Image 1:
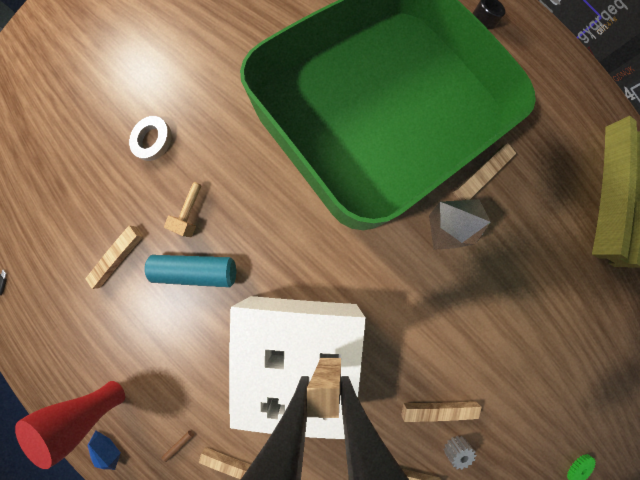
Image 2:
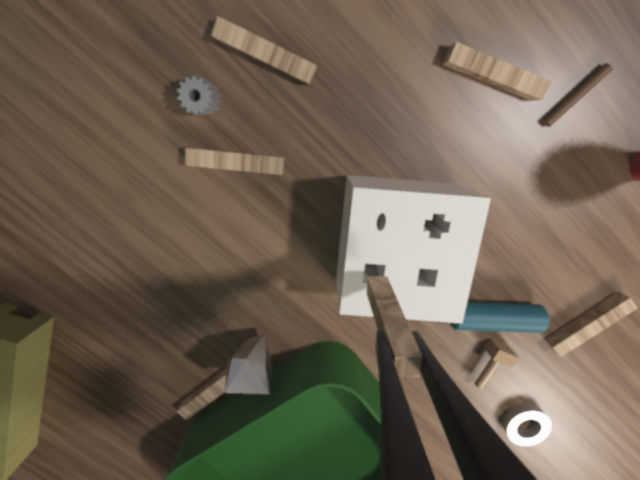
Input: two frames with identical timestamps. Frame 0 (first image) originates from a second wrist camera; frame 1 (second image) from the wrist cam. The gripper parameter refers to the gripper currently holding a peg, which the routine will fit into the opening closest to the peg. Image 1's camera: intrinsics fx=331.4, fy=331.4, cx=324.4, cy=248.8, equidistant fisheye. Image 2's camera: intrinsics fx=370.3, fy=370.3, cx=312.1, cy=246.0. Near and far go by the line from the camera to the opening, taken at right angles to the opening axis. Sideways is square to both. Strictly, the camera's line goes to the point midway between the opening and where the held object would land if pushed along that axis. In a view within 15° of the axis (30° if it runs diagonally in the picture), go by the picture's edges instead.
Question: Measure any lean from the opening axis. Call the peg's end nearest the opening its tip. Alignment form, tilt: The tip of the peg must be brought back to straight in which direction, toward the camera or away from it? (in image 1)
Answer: The tip must be brought back 8° toward the camera.
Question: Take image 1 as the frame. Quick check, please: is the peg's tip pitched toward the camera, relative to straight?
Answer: No
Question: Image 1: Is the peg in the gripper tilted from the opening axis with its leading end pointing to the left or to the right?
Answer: Right
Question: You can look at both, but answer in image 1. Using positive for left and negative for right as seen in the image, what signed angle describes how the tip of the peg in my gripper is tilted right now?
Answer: -3°
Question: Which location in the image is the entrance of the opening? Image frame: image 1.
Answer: (329, 363)
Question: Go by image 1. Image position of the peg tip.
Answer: (330, 368)
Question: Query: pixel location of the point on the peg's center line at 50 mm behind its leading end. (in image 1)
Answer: (325, 392)
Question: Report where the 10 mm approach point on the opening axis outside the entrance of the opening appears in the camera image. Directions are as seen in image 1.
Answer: (330, 369)
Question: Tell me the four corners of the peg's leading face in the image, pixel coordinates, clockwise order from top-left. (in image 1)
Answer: (320, 357), (341, 358), (341, 378), (320, 377)
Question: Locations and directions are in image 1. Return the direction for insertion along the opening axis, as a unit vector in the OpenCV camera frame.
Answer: [0.00, 0.02, 1.00]
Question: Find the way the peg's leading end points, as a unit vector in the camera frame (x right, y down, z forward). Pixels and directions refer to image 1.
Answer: [0.06, 0.16, 0.99]
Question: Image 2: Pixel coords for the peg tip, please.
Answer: (376, 285)
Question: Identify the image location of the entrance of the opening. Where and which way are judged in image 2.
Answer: (374, 273)
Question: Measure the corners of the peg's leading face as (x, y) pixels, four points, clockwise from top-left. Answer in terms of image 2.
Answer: (367, 276), (387, 276), (385, 293), (366, 293)
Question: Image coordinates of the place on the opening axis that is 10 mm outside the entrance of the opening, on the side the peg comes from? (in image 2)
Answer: (376, 280)
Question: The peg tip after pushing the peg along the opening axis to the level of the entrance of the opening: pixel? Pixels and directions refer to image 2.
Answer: (373, 276)
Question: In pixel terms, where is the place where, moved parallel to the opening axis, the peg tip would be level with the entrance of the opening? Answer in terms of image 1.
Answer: (330, 361)
